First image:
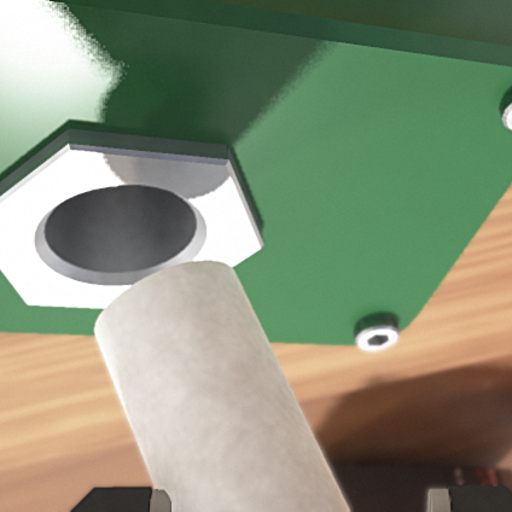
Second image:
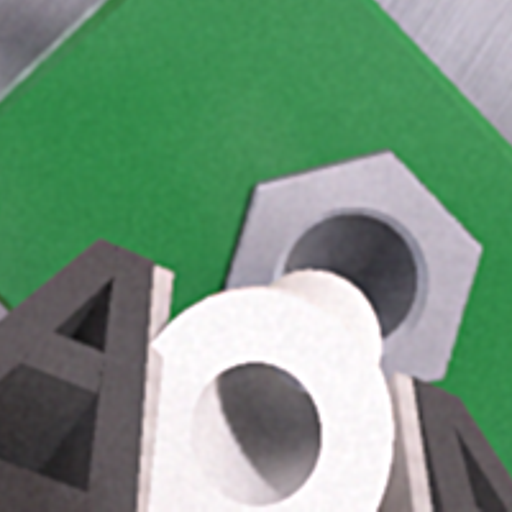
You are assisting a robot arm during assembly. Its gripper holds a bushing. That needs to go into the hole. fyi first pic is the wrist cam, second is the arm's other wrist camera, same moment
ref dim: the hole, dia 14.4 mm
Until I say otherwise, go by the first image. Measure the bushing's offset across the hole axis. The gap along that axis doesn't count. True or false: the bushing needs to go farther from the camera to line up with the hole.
True
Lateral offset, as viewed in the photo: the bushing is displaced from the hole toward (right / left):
Right
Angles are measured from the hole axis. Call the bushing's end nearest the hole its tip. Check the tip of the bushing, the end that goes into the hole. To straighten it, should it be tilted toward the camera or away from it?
Away from it
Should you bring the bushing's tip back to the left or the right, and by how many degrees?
The right, 17.8°
